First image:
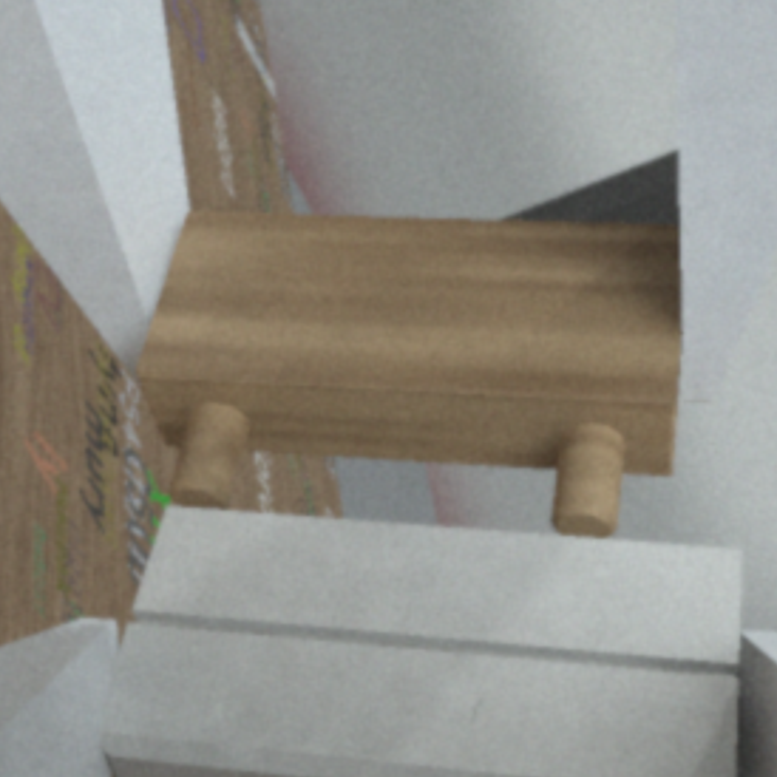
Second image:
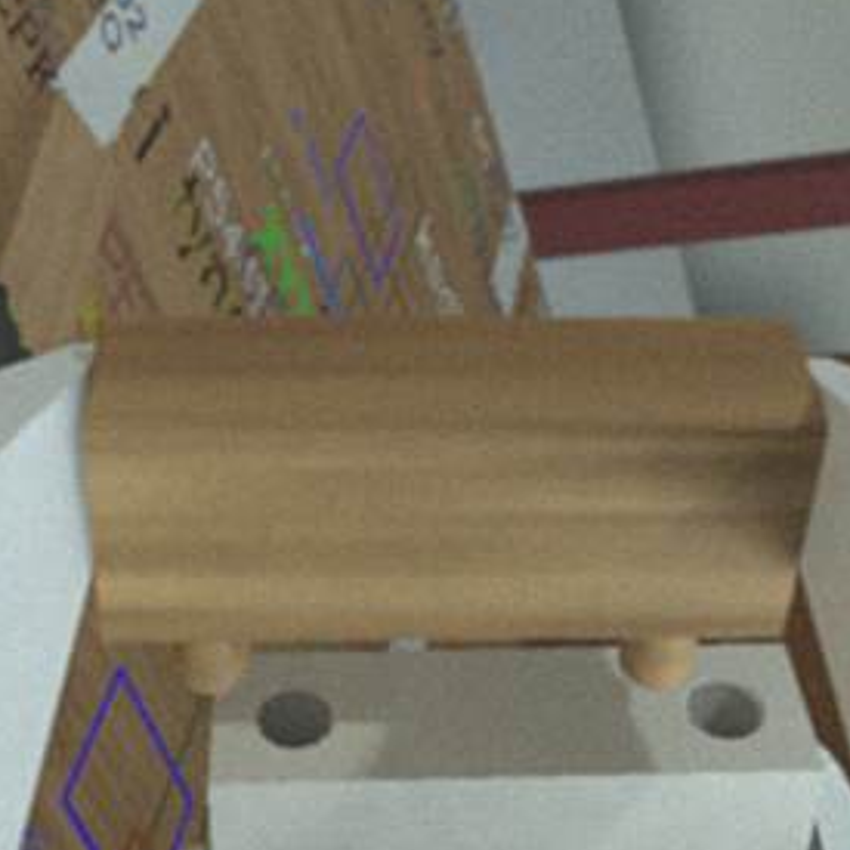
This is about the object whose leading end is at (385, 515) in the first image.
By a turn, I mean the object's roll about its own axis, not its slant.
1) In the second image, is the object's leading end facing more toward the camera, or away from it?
away
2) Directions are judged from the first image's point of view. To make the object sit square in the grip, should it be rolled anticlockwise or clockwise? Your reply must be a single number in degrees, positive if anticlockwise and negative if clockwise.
3.1
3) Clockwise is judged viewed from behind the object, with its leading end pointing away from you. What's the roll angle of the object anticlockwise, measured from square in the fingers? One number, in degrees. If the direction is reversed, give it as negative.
3.1
